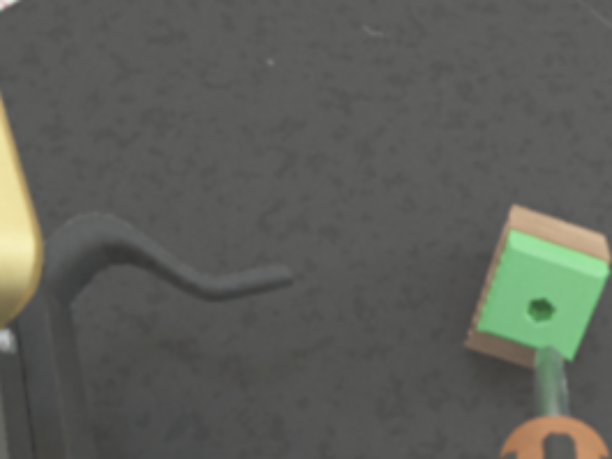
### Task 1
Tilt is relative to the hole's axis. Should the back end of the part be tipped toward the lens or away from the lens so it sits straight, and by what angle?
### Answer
Away from the lens, 5°

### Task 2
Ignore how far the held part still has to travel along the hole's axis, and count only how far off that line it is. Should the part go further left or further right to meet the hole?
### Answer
left

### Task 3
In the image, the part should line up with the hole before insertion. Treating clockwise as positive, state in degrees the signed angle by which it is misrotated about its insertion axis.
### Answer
-10°

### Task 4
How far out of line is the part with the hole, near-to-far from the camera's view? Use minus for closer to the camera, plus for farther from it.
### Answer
+2 mm

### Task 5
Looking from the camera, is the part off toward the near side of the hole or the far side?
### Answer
Far side

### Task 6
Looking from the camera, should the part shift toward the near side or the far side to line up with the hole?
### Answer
Near side
